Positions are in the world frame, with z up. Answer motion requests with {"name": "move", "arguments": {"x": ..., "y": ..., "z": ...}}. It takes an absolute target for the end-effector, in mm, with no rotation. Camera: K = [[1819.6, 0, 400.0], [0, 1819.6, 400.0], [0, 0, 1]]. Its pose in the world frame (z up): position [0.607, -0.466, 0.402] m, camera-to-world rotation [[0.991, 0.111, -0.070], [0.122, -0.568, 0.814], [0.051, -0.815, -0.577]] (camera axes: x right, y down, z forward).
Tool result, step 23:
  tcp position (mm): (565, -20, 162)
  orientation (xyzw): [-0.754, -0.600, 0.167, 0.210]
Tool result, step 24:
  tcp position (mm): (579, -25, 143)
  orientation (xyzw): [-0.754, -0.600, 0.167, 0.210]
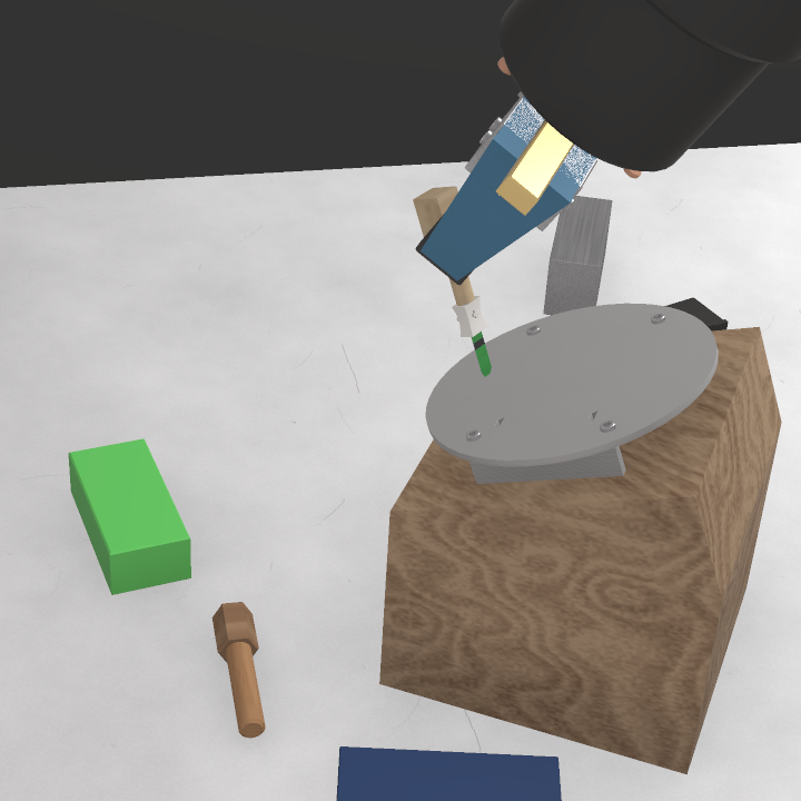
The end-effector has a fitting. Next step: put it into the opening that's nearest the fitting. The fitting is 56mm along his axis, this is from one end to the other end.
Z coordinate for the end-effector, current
143
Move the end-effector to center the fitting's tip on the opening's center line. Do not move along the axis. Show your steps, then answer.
Now at (579, -25, 143)
Move by (0, -2, 0)
x: 579 + 0 = 579
y: -25 - 2 = -27
z: 143 + 0 = 143
Answer: {"name": "move", "arguments": {"x": 579, "y": -27, "z": 143}}
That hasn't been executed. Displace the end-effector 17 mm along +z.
{"name": "move", "arguments": {"x": 579, "y": -25, "z": 160}}
